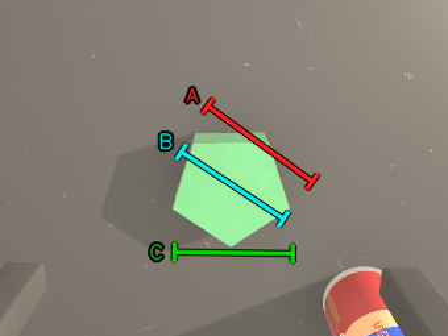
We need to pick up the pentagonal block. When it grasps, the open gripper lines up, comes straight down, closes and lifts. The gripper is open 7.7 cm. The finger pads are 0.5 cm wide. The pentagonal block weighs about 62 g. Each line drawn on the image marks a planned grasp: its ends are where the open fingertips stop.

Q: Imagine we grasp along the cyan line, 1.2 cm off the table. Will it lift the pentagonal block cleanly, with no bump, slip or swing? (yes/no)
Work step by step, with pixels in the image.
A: Open fingertips: [181, 151] and [283, 218]
Way in: clear.
The fingers overlap it by 0.9 cm from their tips.
Width at the pads: 6.4 cm
Once gripped, the pads press on it about 20° from head-on.
Weight: about 62 g
Center of mass: [230, 184], 0.1 cm horizontally from the middle of where it's gripped
The pads can hold that.
Answer: yes
